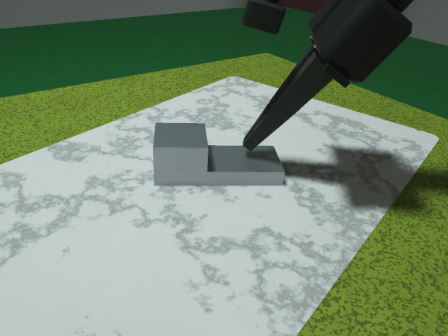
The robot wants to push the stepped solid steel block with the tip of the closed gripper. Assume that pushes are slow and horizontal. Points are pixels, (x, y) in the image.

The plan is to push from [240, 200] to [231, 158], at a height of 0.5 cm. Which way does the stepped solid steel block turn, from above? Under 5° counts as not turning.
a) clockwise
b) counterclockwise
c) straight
b

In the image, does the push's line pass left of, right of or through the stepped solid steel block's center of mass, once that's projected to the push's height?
Right of it

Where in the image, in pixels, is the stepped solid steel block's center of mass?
[202, 157]

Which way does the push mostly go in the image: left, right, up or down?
up
